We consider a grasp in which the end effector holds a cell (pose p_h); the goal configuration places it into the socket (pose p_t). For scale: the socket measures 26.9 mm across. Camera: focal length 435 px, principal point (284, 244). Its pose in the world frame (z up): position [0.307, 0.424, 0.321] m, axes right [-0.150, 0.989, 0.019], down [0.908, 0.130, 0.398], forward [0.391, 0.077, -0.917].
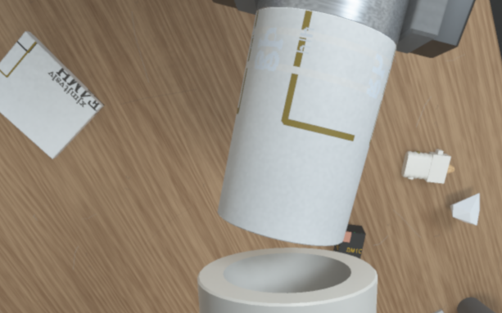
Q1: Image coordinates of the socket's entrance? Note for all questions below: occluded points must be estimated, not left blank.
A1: (287, 270)
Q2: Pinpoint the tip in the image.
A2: (280, 225)
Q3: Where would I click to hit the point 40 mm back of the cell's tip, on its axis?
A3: (330, 14)
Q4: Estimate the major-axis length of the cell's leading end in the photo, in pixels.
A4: 129 px
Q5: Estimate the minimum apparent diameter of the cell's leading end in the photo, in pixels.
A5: 28 px
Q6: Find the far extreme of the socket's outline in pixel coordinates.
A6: (286, 253)
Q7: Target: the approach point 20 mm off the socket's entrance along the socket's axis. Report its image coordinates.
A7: (285, 175)
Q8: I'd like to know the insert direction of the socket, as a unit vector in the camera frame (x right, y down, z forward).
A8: [0.02, 0.97, 0.25]
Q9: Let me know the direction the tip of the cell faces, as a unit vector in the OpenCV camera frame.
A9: [-0.23, 0.94, 0.25]
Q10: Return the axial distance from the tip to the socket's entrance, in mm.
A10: 9.9 mm
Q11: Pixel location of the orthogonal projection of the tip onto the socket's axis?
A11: (286, 224)
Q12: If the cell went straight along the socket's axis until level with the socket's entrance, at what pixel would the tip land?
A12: (281, 271)
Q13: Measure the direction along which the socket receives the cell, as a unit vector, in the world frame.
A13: [0.97, 0.16, 0.15]
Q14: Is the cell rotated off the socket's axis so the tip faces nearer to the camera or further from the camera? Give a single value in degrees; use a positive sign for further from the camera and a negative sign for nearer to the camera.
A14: 0
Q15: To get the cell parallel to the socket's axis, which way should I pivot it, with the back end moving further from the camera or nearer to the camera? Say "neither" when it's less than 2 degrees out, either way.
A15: neither
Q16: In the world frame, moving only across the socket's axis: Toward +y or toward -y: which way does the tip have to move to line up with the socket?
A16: +y
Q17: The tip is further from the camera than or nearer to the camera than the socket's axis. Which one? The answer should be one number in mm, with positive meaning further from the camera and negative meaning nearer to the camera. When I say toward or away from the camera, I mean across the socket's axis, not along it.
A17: -1.0
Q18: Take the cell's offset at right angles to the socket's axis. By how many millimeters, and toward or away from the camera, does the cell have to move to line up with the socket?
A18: 1.0 mm away from the camera.
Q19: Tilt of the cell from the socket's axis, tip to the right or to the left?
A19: left
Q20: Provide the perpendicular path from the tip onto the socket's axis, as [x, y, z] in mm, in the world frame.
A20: [0.0, 1.2, -1.0]
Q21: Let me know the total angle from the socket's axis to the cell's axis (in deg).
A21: 14 degrees
